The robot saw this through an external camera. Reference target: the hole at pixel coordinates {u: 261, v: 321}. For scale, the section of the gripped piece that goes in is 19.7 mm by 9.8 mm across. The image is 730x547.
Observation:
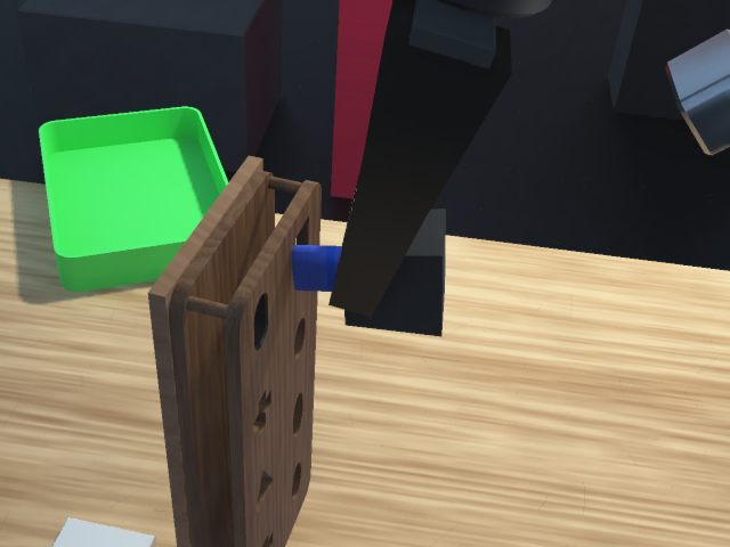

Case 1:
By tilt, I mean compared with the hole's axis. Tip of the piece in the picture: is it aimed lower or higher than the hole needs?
lower

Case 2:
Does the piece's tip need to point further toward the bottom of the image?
No

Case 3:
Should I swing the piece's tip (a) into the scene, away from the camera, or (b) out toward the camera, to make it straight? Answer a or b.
a

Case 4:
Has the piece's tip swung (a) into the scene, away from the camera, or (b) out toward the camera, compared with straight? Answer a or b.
b

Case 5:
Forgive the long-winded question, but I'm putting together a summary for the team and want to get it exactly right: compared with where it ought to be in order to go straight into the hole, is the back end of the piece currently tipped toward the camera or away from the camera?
Away

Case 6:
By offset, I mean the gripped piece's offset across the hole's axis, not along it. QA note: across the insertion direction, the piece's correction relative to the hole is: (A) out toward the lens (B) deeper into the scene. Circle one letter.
A

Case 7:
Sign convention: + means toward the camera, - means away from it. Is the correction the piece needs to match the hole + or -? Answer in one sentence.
The correction is +.

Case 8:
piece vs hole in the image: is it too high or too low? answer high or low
high

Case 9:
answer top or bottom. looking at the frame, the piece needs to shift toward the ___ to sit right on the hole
bottom
